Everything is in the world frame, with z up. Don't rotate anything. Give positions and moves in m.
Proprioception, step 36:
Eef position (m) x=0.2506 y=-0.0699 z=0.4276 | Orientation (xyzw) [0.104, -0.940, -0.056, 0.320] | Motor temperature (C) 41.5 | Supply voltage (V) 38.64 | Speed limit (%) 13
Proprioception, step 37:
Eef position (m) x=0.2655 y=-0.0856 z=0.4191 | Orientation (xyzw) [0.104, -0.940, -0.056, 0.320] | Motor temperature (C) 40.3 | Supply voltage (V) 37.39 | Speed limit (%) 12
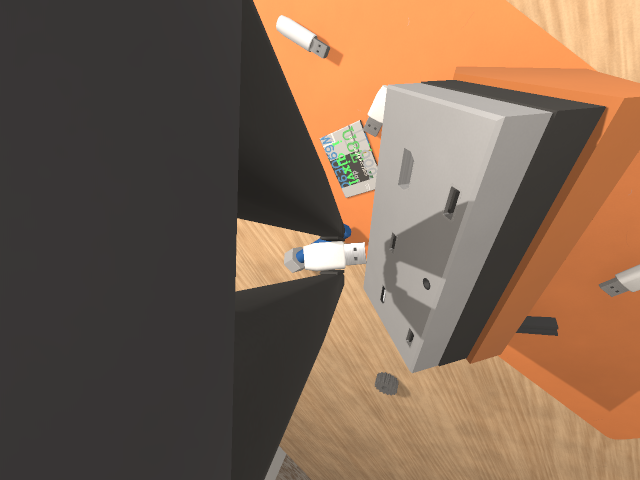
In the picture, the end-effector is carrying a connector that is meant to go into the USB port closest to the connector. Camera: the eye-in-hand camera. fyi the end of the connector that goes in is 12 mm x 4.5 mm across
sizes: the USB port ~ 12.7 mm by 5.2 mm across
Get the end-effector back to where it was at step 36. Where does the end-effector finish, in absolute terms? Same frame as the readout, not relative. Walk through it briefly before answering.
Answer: Now at x=0.2655 y=-0.0856 z=0.4191
Move by x=-0.0149 y=0.0157 z=0.0085
x: 0.2655 - 0.0149 = 0.2506
y: -0.0856 + 0.0157 = -0.0699
z: 0.4191 + 0.0085 = 0.4276
Answer: x=0.2506 y=-0.0699 z=0.4276

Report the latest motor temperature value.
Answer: 40.3 C
